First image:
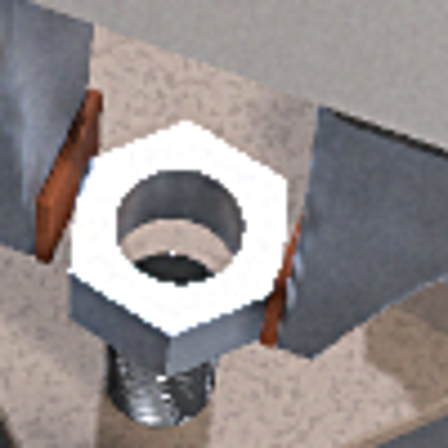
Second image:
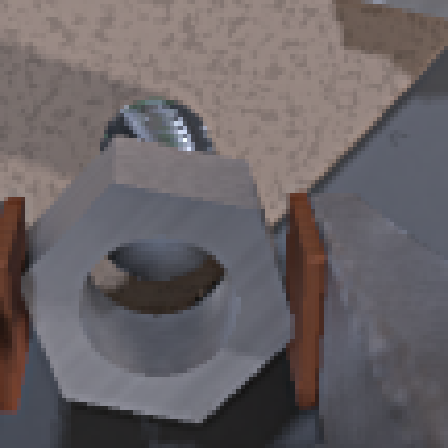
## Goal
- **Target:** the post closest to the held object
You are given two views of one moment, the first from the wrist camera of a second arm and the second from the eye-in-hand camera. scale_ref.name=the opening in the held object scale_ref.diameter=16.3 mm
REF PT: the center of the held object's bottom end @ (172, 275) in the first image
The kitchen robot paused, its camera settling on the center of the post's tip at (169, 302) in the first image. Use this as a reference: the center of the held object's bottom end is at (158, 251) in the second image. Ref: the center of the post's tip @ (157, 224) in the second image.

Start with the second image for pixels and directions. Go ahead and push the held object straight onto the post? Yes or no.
Yes. It's lined up and straight, so push it straight on.
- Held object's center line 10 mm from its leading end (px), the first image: (177, 239)
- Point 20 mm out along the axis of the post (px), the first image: (178, 231)
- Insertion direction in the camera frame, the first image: [0.01, 0.36, 0.93]
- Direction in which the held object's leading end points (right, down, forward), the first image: [0.01, 0.36, 0.93]
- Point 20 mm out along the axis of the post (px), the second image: (158, 304)
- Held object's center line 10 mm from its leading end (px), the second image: (158, 292)
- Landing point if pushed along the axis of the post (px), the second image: (157, 223)
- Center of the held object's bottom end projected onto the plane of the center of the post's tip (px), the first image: (169, 301)
